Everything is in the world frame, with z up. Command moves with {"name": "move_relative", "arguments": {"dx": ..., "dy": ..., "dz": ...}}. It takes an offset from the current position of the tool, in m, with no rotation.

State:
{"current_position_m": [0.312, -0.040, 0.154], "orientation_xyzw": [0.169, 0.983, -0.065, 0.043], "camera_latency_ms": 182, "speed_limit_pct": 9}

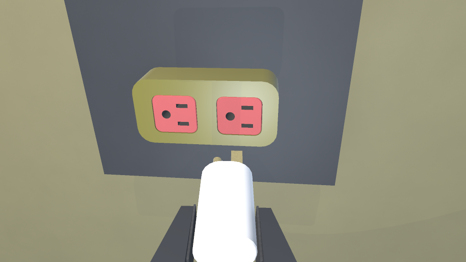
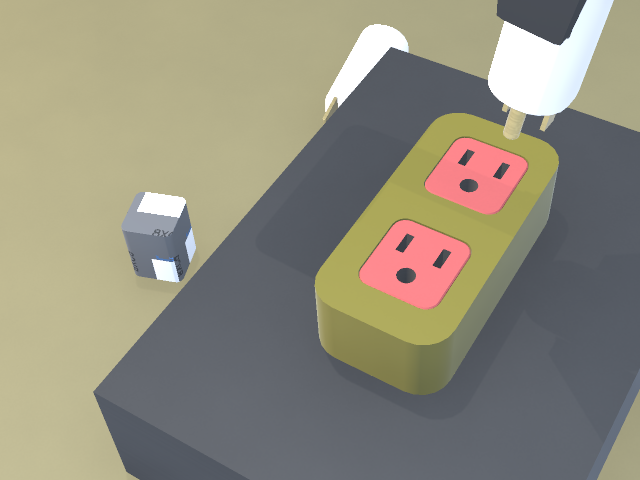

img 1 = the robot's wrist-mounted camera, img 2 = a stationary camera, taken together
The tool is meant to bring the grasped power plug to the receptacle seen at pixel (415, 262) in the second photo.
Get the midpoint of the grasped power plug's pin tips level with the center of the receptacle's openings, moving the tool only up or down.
{"name": "move_relative", "arguments": {"dx": 0.000, "dy": 0.000, "dz": -0.031}}
